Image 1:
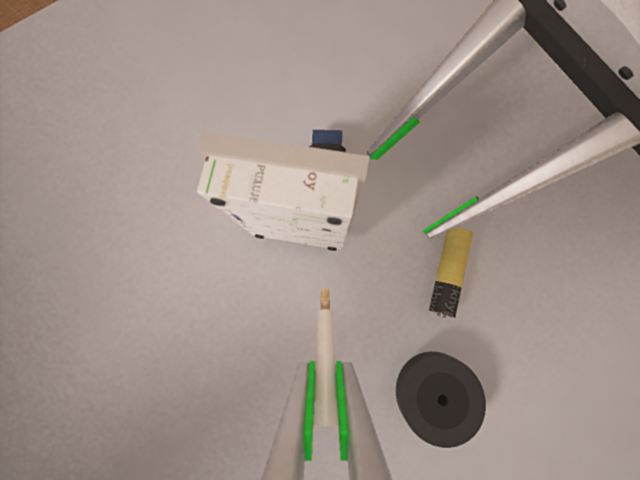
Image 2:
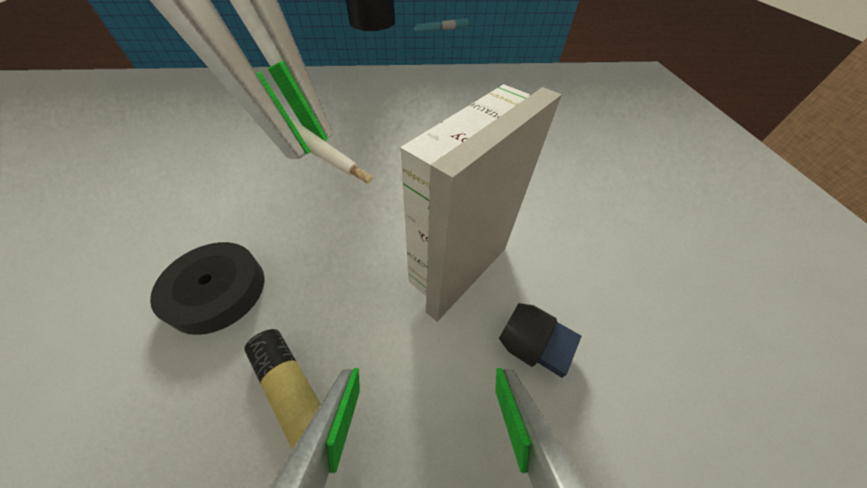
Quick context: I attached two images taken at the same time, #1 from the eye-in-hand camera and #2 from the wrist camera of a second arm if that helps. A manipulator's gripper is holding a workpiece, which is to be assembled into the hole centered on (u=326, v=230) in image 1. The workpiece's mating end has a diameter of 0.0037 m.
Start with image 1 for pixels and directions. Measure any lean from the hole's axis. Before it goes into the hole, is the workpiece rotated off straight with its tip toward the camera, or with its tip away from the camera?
It's rotated with its tip away from the camera.
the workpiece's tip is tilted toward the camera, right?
no
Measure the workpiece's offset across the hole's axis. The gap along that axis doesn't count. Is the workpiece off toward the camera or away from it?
away
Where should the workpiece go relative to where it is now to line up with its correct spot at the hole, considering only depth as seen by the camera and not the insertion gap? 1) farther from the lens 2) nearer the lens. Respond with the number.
2
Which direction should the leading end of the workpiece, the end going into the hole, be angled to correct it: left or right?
right
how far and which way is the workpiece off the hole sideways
4 mm right
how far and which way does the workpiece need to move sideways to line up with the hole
4 mm left
